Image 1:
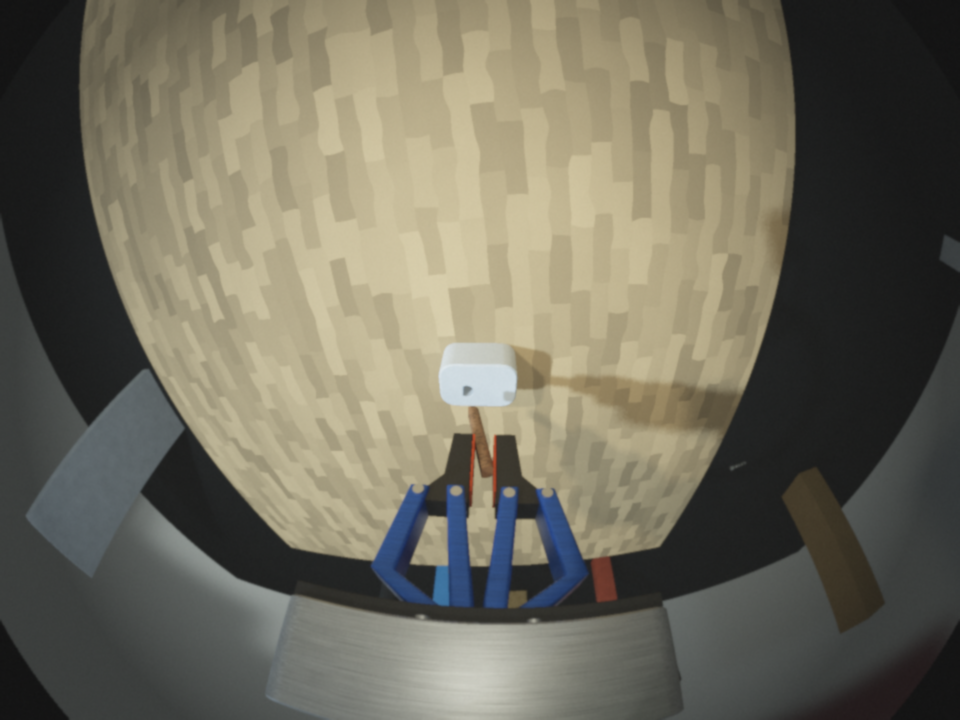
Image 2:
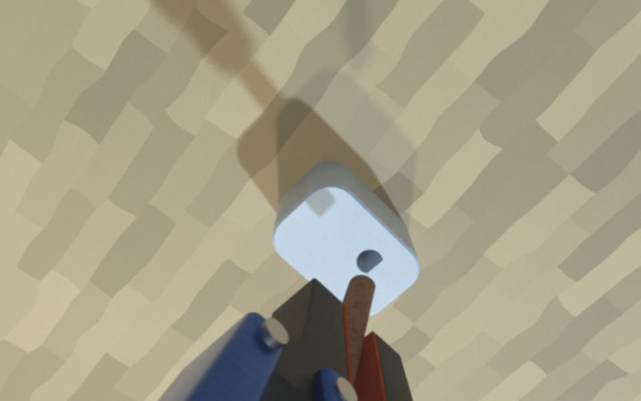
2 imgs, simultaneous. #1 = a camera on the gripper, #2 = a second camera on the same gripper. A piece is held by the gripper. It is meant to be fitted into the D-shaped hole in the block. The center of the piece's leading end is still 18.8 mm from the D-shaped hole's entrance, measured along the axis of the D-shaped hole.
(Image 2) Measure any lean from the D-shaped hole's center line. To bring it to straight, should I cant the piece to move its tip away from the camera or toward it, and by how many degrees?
Tip toward the camera, 6°
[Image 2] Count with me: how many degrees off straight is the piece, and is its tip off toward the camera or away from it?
6 degrees, away from the camera.
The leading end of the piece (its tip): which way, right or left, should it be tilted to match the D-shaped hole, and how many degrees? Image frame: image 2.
Left, 10°
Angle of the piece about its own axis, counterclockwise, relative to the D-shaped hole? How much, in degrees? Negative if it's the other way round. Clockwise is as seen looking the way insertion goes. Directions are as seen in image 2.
-1
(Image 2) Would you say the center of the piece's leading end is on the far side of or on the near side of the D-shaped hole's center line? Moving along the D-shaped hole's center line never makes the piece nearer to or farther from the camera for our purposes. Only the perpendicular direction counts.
near side
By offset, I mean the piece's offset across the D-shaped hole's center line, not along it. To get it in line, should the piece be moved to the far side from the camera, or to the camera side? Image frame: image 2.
To the far side from the camera, 2.5 mm.
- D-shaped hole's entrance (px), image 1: (466, 391)
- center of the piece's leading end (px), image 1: (471, 411)
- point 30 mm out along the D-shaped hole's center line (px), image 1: (463, 427)
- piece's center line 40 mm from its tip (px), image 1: (484, 464)
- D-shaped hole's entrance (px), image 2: (369, 261)
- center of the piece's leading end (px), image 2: (362, 287)
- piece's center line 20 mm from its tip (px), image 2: (351, 324)
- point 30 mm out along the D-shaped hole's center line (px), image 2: (378, 317)
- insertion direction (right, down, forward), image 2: [0.01, -0.36, 0.93]
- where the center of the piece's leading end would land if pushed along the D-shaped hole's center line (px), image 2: (358, 255)
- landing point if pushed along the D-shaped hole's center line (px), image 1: (473, 389)
